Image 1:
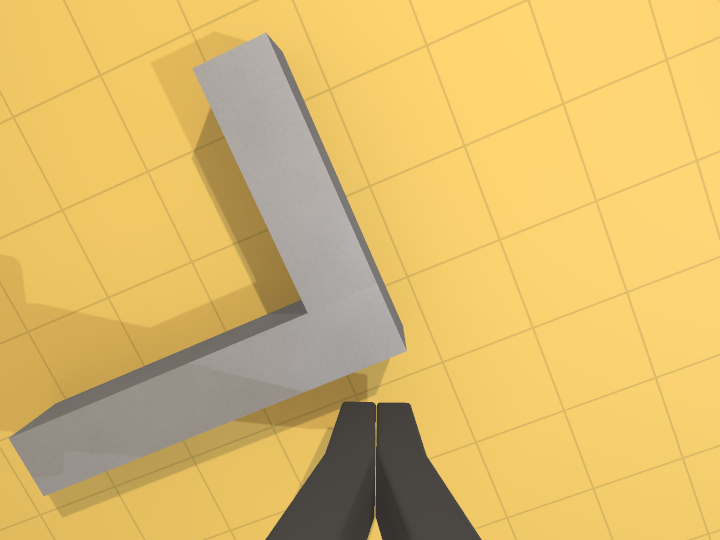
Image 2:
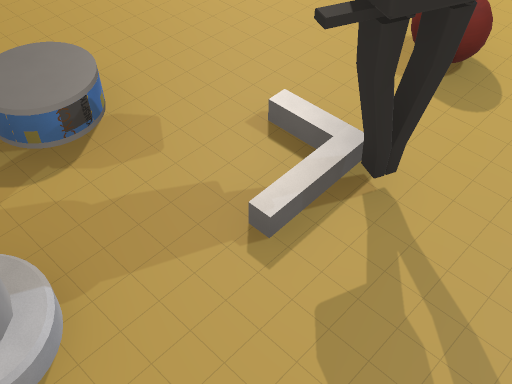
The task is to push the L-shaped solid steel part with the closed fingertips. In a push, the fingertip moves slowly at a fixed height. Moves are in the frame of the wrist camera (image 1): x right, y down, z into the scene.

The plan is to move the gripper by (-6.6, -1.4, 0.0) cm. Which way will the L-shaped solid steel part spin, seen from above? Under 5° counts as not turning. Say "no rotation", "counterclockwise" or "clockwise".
clockwise

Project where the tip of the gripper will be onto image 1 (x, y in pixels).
(120, 379)

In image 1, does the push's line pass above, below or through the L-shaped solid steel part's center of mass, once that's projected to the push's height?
Below it
